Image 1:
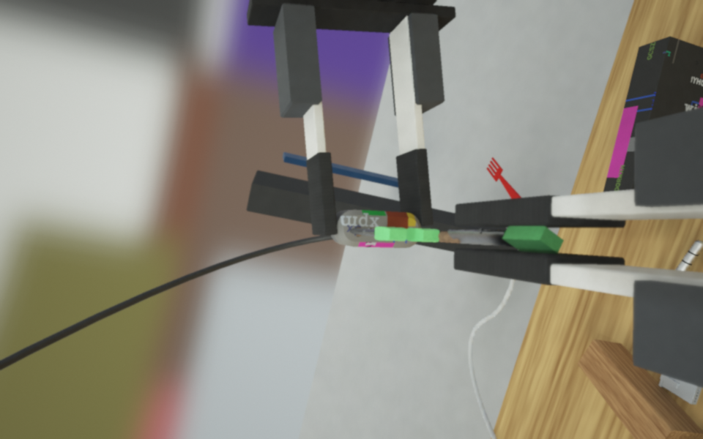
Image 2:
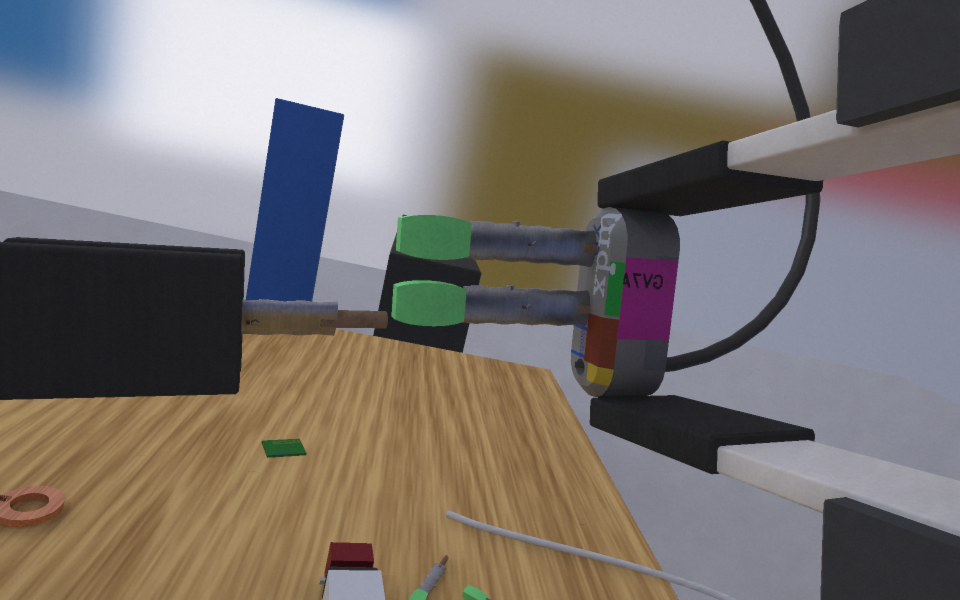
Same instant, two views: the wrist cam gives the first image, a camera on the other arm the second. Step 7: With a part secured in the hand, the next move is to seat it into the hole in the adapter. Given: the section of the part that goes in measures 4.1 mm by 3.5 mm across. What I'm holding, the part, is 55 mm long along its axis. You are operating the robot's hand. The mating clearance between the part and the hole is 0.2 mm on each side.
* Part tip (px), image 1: (442, 236)
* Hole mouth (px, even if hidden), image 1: (411, 233)
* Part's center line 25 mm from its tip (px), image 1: (482, 237)
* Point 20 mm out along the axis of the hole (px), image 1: (431, 234)
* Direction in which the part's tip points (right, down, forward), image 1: [-0.31, 0.03, 0.95]
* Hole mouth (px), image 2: (580, 367)
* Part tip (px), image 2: (386, 319)
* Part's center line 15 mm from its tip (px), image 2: (310, 318)
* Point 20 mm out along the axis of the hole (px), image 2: (500, 367)
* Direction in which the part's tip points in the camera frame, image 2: [0.94, 0.03, 0.35]
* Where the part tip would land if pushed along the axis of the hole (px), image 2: (584, 324)
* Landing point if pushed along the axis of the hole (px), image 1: (392, 232)
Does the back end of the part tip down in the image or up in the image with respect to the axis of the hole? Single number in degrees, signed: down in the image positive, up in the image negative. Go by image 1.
-1
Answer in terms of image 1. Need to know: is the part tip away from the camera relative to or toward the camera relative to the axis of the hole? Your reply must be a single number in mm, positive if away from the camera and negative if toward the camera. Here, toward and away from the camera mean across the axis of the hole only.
-10
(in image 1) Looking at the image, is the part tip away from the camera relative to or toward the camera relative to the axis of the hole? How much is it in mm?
Toward, 10 mm
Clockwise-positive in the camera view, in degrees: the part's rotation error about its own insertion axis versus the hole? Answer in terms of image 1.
29°
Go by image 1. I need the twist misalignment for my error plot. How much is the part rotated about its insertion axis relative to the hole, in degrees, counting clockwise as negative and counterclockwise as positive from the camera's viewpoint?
-29°
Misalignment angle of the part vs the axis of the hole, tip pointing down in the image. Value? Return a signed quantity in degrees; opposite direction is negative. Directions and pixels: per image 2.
0
